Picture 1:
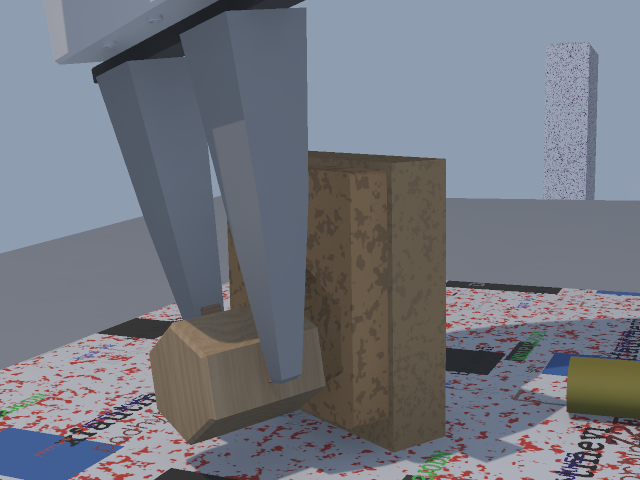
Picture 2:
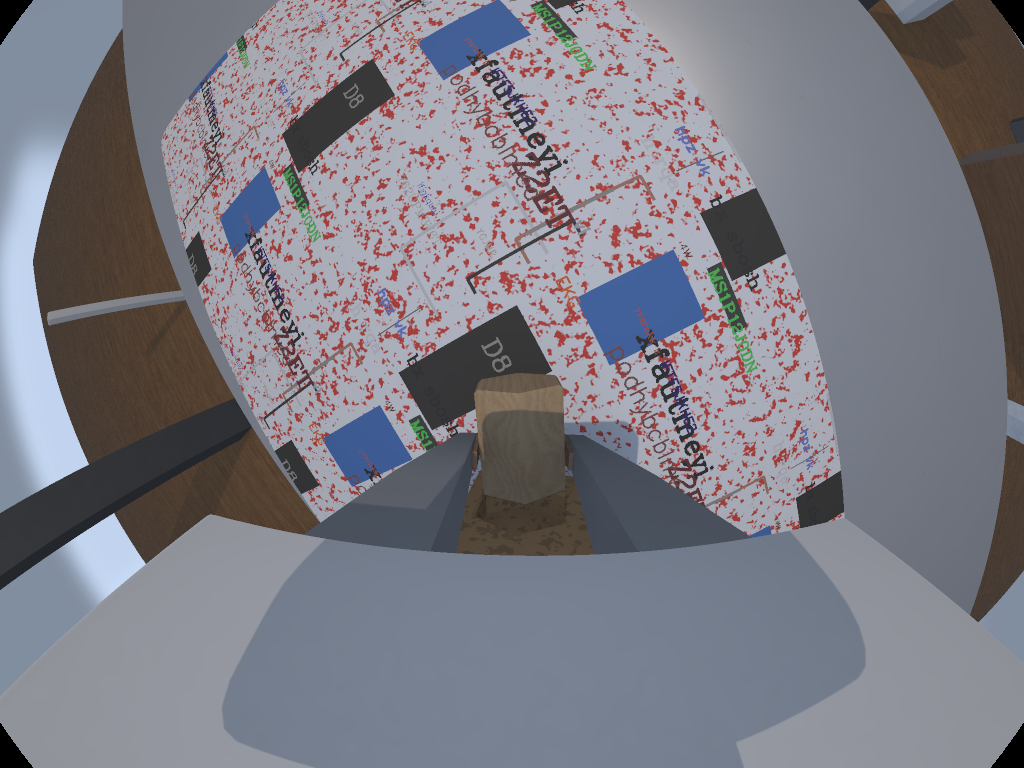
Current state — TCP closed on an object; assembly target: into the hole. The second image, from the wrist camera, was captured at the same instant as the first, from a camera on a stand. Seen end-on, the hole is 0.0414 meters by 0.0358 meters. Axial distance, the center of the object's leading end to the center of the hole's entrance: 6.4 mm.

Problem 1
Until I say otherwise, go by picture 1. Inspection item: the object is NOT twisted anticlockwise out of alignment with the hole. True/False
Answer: False
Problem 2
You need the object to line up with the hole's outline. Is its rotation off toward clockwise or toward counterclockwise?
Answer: It's off toward counterclockwise.
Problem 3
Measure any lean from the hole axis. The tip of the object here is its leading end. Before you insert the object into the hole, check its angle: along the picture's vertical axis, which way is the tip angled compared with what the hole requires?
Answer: Up
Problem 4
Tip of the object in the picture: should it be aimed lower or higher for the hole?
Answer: lower
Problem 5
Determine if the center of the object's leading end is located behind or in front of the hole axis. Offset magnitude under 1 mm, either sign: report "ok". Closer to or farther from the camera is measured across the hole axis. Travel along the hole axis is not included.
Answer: Behind
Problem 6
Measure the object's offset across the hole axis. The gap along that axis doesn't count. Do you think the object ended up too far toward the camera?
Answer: No
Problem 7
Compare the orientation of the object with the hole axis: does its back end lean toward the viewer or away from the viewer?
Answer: Toward
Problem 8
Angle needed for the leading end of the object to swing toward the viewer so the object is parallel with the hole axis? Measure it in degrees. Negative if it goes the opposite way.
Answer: 4.0
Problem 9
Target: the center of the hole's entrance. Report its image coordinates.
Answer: (307, 329)
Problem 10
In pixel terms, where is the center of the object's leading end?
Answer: (292, 353)
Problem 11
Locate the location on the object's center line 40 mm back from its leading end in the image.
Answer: (192, 381)
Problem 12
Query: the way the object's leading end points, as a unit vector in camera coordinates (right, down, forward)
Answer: [0.76, -0.14, 0.63]
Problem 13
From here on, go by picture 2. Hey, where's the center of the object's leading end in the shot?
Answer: (524, 483)
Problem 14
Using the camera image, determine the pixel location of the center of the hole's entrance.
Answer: (521, 505)
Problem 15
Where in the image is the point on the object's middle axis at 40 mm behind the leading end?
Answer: (518, 394)
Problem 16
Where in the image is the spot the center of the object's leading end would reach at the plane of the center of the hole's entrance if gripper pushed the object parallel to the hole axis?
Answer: (523, 496)
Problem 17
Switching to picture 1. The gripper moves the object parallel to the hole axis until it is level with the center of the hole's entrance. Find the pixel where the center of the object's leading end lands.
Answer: (308, 350)
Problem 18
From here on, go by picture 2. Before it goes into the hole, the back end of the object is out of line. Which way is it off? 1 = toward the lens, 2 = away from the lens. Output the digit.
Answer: 2
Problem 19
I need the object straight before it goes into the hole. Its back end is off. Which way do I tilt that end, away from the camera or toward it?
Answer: Toward the camera.
